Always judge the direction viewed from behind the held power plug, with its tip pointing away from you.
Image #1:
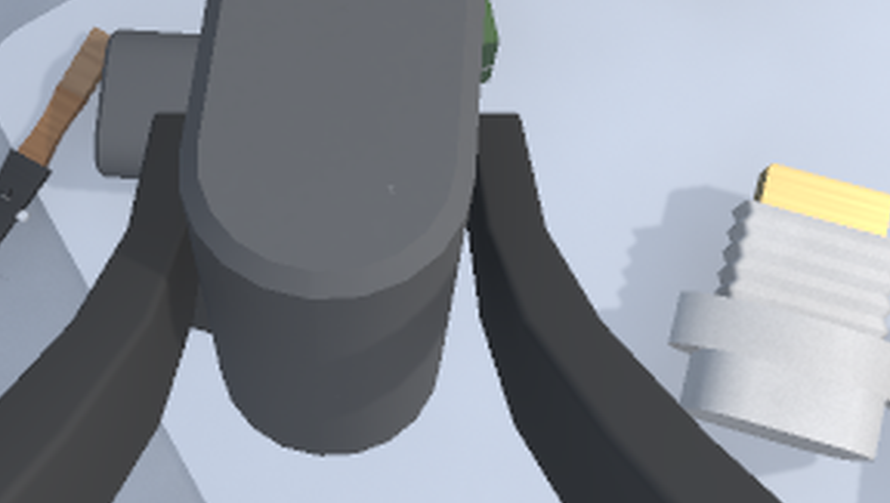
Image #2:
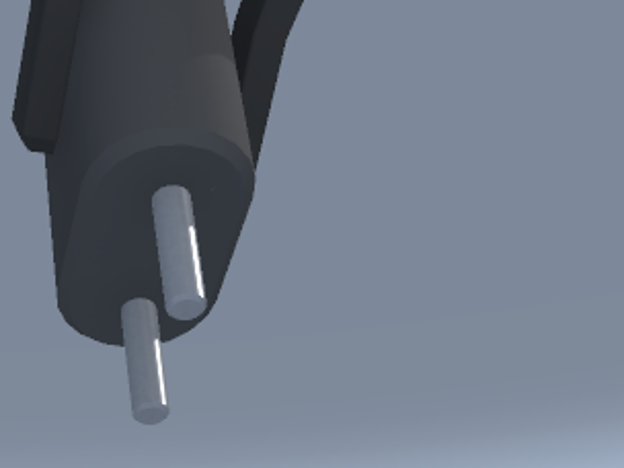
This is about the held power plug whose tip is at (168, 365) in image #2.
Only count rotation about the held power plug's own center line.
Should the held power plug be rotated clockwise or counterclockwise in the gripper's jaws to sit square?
counterclockwise
